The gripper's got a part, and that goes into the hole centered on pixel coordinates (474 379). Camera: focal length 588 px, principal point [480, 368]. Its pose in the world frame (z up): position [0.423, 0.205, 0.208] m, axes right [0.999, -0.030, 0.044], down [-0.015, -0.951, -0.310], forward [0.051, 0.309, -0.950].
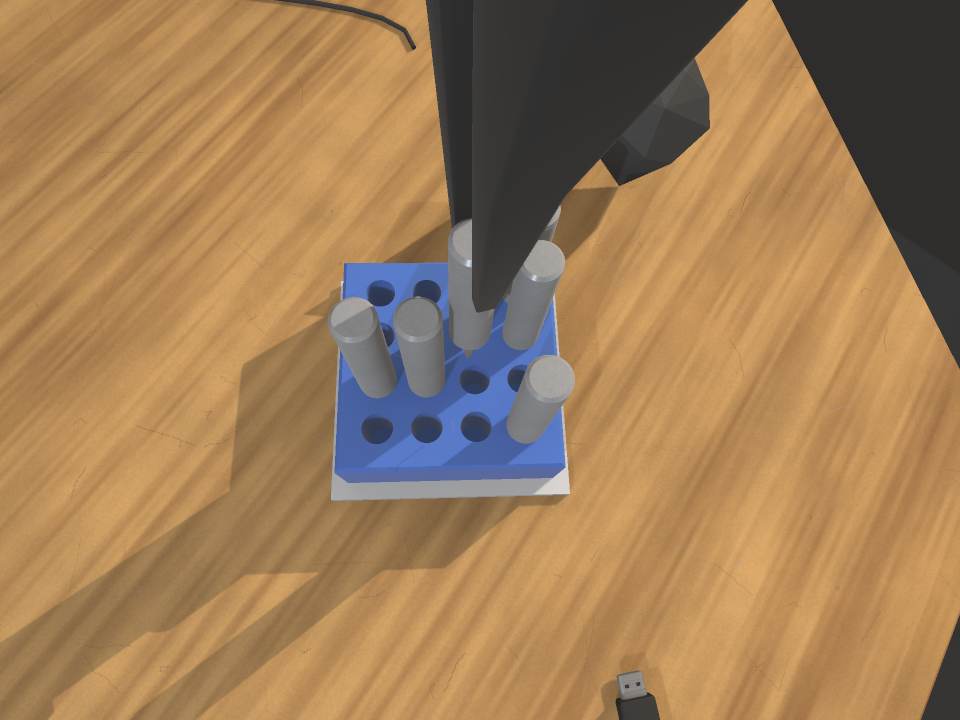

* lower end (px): [468, 356]
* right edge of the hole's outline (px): [489, 381]
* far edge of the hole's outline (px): [476, 365]
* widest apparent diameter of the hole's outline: 30 px
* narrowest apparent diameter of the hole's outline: 29 px
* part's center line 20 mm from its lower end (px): [469, 333]
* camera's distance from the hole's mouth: 18.8 cm
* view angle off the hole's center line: 17°
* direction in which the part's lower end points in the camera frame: [-0.04, 0.31, 0.95]
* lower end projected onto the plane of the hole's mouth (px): [467, 358]
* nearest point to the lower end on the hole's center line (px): [475, 377]
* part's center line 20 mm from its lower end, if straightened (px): [469, 333]
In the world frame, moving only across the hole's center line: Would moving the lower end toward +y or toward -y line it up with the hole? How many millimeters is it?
7 mm -y
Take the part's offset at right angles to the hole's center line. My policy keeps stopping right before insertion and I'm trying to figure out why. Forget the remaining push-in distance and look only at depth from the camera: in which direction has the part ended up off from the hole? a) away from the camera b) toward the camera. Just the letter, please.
a
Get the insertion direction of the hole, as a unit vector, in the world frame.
[0.00, 0.00, -1.00]
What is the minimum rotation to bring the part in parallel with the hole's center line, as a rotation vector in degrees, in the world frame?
[0, 0, 0]
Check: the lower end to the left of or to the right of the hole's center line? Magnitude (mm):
3 mm left
